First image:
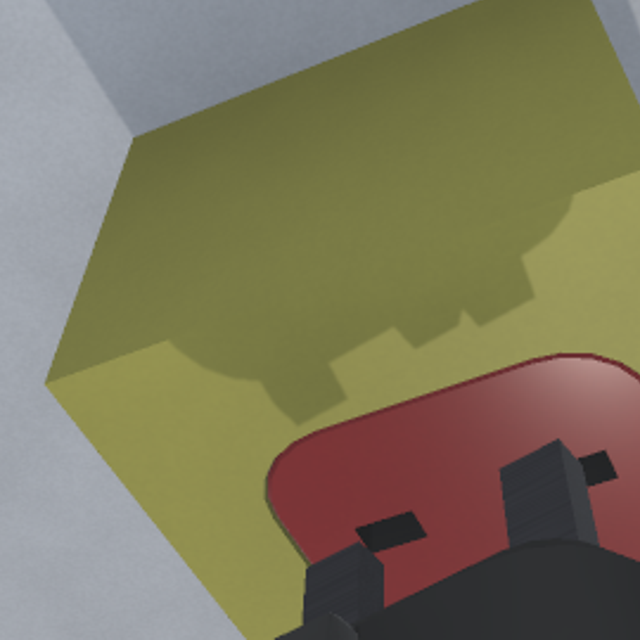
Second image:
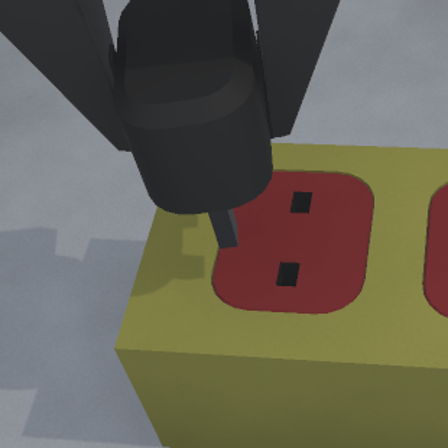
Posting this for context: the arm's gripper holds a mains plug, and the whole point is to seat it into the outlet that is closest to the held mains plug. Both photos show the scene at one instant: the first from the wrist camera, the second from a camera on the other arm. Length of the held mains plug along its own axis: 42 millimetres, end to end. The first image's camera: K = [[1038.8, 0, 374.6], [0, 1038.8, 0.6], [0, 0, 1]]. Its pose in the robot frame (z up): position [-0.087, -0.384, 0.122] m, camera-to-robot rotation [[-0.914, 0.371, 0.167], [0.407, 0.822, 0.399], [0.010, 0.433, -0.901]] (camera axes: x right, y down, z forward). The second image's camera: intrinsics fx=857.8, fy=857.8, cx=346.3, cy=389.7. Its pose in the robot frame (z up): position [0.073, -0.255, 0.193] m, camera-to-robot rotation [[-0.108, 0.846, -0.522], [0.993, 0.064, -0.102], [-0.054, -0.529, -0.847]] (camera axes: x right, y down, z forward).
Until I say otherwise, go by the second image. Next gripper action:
Swing the mains plug's tail end 2.1° right, pivoting on its leading end. Turn it 12.1° clockwise, as seen from its tail end. Shift the mains plug 13.3 mm right and 3.9 mm to the near side. Then push it straight in.
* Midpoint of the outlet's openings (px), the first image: (484, 503)
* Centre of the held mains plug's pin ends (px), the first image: (439, 513)
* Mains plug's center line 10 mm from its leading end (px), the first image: (445, 614)
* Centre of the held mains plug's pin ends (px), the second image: (227, 201)
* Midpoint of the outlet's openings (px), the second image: (294, 237)
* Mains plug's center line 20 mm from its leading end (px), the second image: (207, 130)
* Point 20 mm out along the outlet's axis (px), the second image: (284, 172)
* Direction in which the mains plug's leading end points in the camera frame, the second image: [0.09, 0.53, 0.84]
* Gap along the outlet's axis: 11.0 mm
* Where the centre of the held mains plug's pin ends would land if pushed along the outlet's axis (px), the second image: (235, 235)
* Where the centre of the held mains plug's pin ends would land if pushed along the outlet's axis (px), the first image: (432, 419)
